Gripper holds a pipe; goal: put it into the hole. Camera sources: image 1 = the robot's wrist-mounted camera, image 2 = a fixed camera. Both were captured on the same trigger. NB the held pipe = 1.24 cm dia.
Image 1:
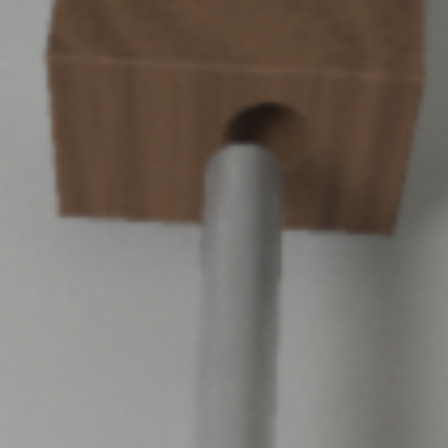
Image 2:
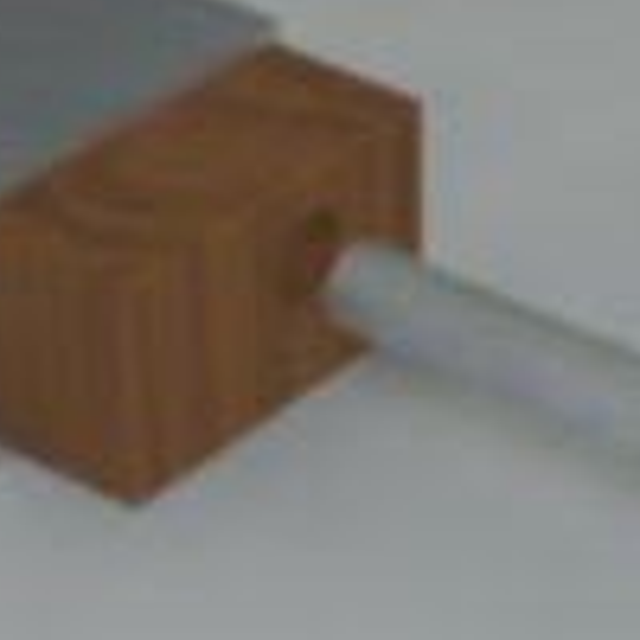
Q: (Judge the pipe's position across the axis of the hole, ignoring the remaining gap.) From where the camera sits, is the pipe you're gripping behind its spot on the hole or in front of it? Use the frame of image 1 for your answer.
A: In front
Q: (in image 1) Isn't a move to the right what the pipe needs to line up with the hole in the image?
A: Yes
